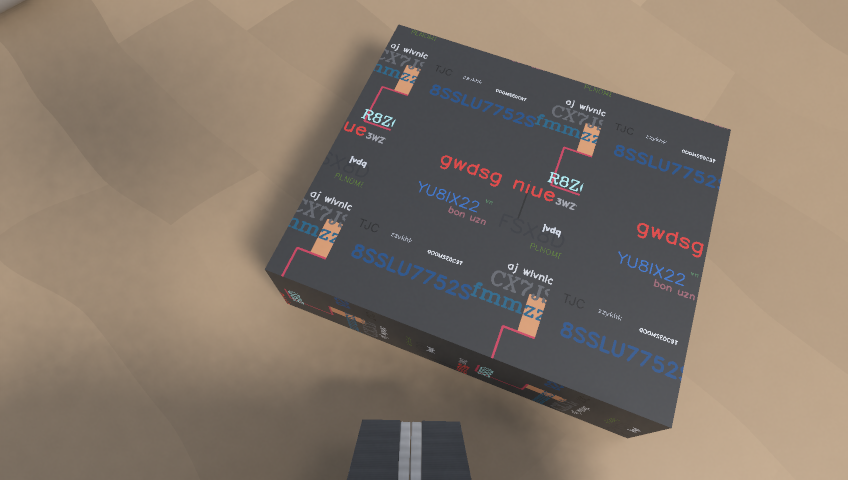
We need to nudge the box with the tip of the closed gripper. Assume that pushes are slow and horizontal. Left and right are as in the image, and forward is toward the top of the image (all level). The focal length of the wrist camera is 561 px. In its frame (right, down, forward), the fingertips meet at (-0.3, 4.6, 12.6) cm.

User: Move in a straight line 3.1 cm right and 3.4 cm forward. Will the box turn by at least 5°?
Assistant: Yes

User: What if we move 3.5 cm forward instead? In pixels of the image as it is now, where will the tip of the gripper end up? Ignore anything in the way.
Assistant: (411, 292)
